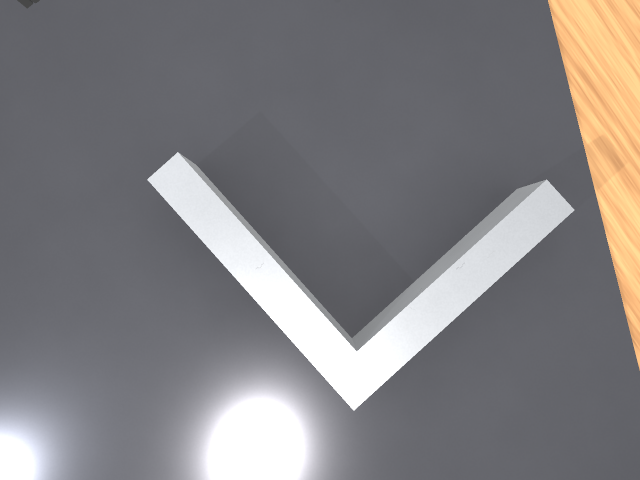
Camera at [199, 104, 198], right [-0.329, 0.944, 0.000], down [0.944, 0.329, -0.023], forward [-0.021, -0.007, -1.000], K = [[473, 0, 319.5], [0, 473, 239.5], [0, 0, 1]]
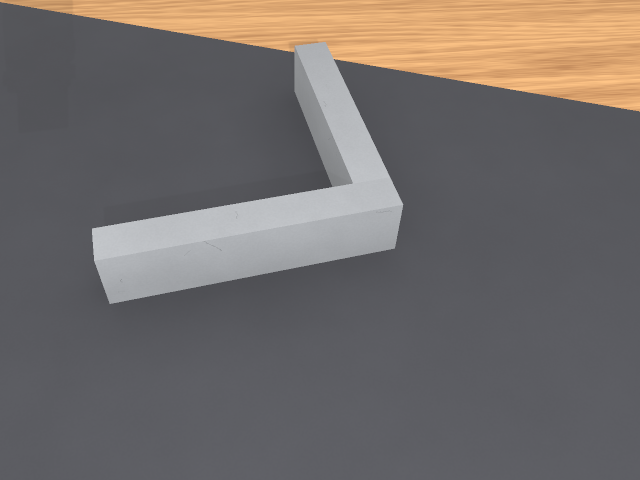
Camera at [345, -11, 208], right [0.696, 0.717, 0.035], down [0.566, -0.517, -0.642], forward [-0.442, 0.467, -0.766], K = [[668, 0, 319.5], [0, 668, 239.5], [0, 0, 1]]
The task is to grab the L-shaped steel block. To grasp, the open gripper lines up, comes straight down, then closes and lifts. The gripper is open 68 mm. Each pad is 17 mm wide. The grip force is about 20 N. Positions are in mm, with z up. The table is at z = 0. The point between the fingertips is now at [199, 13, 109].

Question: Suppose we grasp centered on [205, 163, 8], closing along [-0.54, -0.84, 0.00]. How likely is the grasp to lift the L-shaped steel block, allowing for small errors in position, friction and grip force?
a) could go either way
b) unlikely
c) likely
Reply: c
